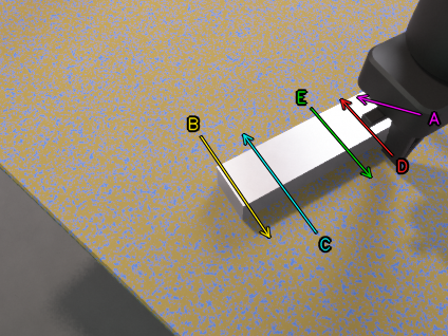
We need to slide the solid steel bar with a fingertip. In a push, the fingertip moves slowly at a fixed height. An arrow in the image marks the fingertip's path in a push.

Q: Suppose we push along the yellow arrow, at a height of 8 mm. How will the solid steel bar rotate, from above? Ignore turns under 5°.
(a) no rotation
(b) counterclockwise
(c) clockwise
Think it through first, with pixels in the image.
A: The push goes from (201, 136) to (269, 236).
In the image, it goes mostly down.
The center of mass is at (316, 147). Projected to the push's height, it's at (315, 151).
The push's line passes left of the center of mass.
Pushing down, left of the center of mass, turns it counterclockwise.
Answer: b
